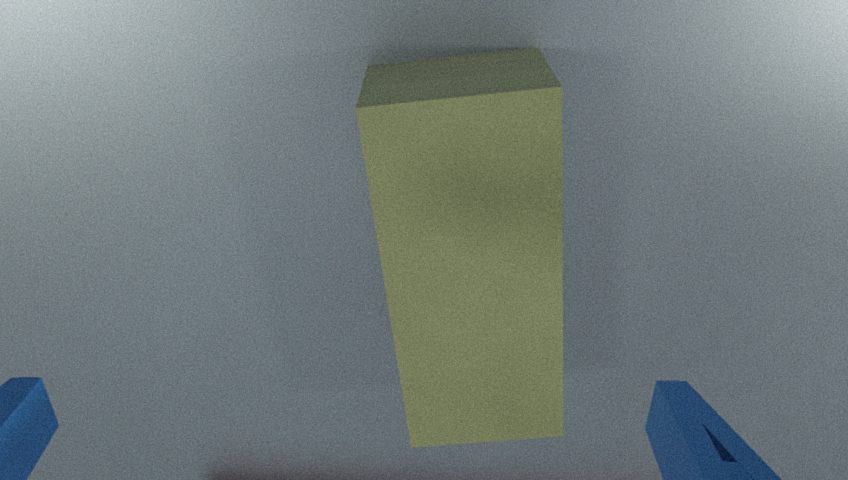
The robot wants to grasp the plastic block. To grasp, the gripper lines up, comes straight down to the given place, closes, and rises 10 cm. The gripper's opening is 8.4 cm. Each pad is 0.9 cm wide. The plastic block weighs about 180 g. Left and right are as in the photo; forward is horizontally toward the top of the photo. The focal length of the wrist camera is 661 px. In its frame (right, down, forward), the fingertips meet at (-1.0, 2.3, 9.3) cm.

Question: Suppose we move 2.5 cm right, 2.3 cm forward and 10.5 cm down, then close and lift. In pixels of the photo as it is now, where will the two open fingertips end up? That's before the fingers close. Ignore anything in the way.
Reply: (321, 48) and (643, 50)

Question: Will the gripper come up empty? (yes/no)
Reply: yes
